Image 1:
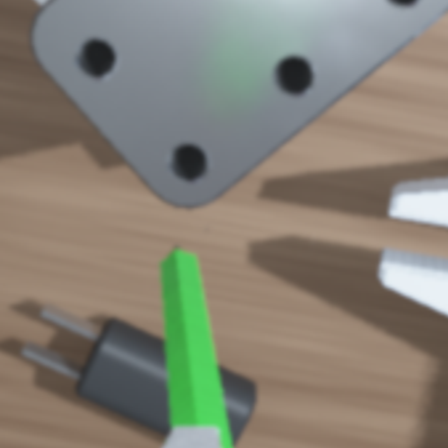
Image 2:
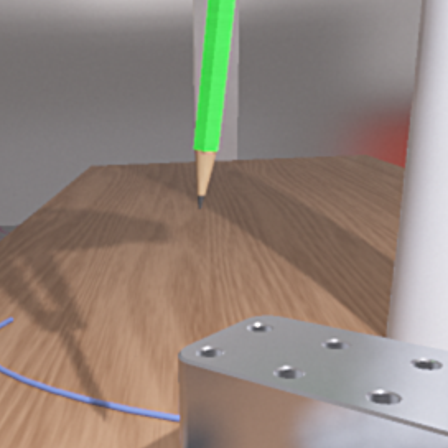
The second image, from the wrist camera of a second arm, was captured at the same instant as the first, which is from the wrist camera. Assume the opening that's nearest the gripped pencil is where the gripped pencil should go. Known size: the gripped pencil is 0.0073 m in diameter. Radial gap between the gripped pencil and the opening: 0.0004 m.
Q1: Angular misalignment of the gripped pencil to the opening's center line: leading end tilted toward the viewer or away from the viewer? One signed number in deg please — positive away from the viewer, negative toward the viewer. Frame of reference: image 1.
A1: 7
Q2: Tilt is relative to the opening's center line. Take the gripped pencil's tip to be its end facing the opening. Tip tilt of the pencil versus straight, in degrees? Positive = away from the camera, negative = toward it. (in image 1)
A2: +7°
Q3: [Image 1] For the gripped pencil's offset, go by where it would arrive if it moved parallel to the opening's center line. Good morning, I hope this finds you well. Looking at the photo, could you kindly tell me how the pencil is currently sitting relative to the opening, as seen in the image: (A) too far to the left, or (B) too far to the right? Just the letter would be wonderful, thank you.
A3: B
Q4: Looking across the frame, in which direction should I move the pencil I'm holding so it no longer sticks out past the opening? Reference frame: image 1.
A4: To the left.
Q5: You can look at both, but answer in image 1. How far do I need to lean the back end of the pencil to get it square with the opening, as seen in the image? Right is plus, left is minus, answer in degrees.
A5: -5°
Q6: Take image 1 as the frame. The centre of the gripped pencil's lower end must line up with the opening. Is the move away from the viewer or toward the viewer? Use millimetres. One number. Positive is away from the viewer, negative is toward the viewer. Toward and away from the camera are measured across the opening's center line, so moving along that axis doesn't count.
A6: -2.8
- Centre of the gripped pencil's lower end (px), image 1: (176, 247)
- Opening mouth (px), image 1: (188, 163)
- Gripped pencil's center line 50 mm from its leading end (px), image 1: (187, 326)
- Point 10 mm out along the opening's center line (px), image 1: (185, 176)
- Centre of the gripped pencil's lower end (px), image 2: (199, 209)
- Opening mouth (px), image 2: (210, 351)
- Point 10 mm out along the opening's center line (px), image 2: (209, 322)
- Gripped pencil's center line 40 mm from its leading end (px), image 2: (216, 51)
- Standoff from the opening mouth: 44.8 mm
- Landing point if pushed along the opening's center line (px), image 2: (200, 354)
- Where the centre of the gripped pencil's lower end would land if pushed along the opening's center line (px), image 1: (194, 178)
